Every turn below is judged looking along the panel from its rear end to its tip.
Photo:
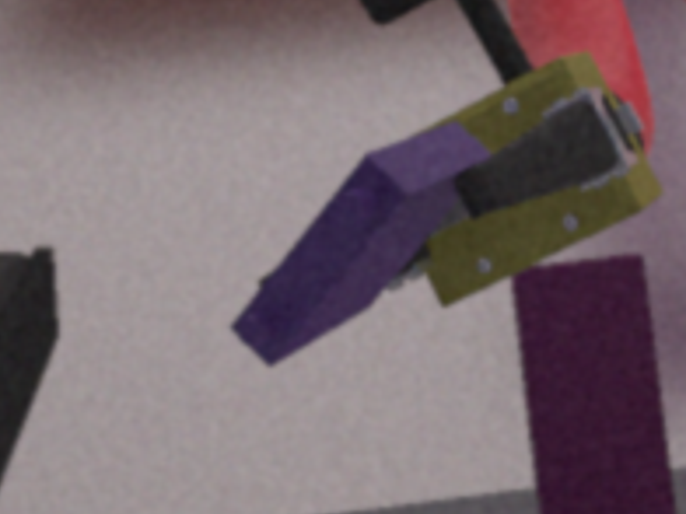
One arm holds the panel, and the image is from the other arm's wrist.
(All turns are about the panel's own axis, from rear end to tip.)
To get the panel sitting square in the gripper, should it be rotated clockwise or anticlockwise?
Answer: anticlockwise

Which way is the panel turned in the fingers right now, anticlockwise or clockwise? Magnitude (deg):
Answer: 22° clockwise
